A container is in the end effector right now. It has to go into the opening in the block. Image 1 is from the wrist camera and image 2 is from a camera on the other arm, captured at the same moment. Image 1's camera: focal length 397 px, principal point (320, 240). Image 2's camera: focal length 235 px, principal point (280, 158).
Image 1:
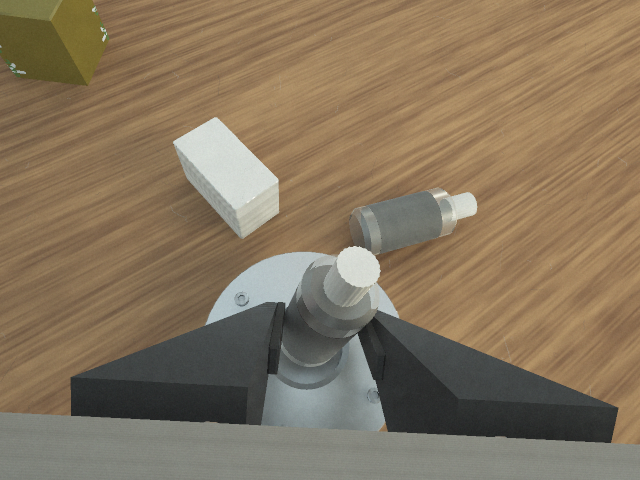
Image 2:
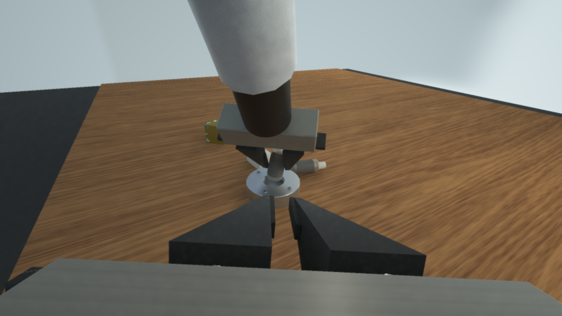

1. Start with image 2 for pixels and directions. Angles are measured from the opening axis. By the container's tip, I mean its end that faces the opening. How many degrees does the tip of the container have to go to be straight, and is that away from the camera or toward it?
4°, away from the camera

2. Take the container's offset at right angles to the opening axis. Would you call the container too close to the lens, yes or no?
No

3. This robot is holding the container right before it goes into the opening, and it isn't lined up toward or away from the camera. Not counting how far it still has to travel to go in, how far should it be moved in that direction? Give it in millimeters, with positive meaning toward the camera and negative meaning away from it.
+2.1 mm

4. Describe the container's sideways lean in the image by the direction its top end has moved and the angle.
Right, 10°
